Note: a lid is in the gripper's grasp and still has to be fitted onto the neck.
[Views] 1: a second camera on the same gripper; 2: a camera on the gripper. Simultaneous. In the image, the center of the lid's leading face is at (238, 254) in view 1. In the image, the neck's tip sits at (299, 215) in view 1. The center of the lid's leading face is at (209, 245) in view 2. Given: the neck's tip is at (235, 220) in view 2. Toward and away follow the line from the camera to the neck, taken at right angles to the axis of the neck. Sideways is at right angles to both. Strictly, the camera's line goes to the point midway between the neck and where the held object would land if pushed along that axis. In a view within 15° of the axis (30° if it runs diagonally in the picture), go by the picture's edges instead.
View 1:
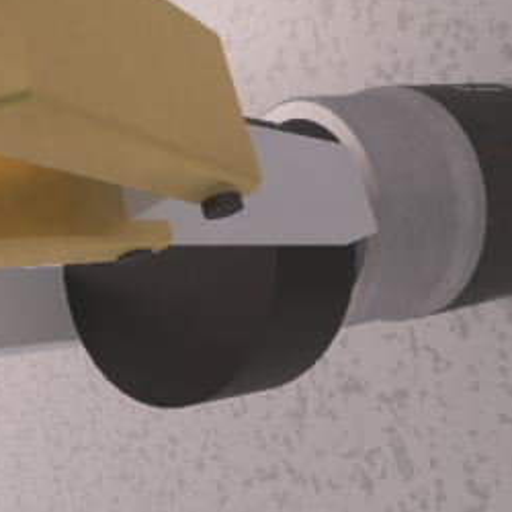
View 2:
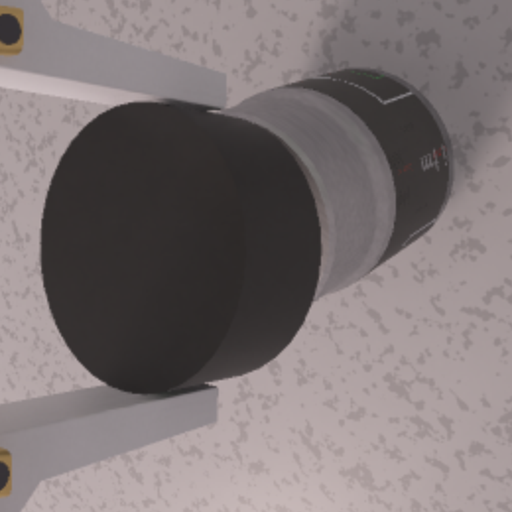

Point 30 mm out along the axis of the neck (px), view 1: (182, 231)
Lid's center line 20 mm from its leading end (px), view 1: (169, 255)
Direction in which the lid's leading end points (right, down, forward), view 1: [0.69, 0.02, 0.72]
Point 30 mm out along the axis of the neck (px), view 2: (150, 260)
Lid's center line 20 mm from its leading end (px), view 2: (142, 246)
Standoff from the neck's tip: 18 mm
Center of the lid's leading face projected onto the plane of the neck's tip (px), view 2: (258, 222)
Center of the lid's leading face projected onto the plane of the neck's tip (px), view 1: (308, 243)
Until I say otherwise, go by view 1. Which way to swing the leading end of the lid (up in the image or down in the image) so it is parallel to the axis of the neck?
Up
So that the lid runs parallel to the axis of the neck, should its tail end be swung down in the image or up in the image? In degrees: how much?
Down, 6°
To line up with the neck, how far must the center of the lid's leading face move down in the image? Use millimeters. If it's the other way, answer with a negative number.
-6
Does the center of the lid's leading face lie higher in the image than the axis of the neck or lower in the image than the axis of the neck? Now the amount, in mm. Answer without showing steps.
Lower, 6 mm
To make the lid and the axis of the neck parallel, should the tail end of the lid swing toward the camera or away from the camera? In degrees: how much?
Away, 16°
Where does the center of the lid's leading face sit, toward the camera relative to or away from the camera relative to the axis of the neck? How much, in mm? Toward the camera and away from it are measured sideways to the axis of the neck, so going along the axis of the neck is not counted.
Toward, 2 mm
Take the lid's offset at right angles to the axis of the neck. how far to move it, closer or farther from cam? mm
farther, 2 mm
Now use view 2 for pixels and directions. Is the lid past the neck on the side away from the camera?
No
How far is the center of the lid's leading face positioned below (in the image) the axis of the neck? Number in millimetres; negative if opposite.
+3
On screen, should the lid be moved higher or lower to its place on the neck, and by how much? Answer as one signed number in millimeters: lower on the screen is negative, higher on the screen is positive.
+3 mm
